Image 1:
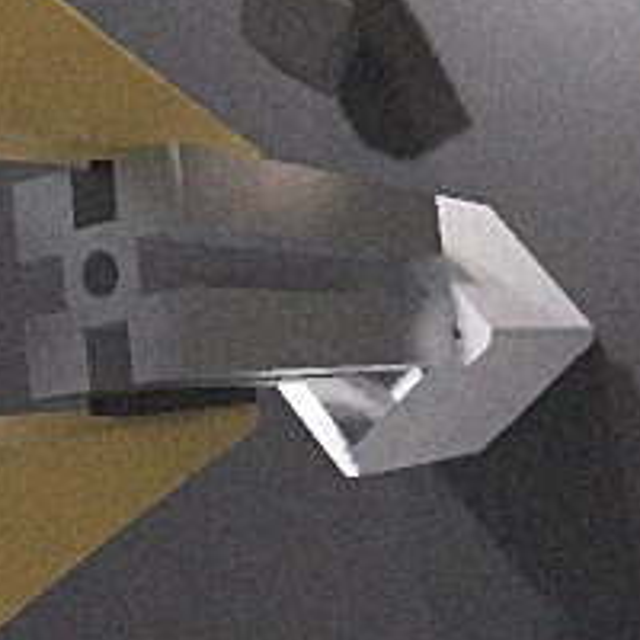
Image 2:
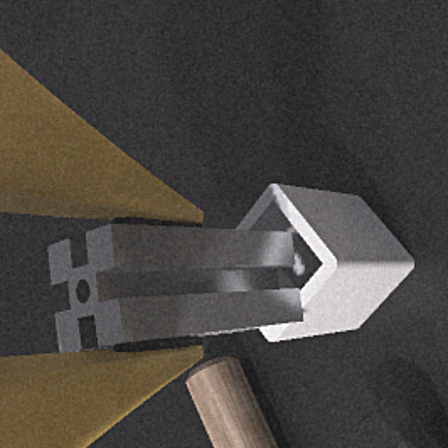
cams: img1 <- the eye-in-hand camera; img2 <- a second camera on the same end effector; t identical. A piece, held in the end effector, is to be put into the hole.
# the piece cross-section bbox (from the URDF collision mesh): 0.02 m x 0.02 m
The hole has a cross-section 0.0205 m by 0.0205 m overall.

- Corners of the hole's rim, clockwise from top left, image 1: (361,210), (463,334), (353,447), (258,323)
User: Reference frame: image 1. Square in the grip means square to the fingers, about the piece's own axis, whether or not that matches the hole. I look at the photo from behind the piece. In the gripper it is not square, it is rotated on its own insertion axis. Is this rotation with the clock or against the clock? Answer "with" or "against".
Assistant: against
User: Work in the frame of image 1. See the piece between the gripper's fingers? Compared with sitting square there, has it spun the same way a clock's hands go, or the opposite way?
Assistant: It has spun the opposite way to a clock's hands, by 9°.
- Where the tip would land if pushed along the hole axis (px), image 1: (373,290)
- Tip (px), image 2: (263,283)
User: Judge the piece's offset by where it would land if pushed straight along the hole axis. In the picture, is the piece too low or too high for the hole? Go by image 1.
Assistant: It's too high in the picture.
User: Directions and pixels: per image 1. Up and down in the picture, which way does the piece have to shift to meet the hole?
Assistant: Down
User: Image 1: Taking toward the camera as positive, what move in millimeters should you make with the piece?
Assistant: -2.3 mm
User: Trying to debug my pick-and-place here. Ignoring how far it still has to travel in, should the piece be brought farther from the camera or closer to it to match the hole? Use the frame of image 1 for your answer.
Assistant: Farther
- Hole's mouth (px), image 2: (271,262)
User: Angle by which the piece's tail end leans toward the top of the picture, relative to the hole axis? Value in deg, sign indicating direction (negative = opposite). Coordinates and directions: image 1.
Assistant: 0
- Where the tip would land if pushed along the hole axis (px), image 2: (263,283)
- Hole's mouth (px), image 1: (356,329)
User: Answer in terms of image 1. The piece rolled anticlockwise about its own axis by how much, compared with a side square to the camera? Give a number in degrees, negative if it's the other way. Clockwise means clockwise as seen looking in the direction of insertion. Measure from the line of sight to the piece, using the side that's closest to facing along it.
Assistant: 11
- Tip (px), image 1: (373,290)
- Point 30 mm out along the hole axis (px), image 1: (215,328)
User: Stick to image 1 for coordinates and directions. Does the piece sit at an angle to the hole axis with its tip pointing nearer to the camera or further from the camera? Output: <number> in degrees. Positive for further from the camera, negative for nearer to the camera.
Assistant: 0
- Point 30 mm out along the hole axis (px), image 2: (177,263)
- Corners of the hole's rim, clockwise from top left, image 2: (272,199), (323,263), (271,325), (225,261)
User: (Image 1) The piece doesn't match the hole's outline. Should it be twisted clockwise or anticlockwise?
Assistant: anticlockwise
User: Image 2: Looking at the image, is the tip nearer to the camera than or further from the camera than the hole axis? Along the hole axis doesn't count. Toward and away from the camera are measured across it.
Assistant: Further
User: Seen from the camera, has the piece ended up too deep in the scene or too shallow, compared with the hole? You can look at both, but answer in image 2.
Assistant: Too deep
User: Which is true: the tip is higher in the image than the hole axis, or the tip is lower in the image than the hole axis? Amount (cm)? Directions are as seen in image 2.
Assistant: 0.47 cm lower
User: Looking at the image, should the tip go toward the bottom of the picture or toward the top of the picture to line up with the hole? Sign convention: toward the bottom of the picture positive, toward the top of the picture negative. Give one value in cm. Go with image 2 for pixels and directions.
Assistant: -0.47
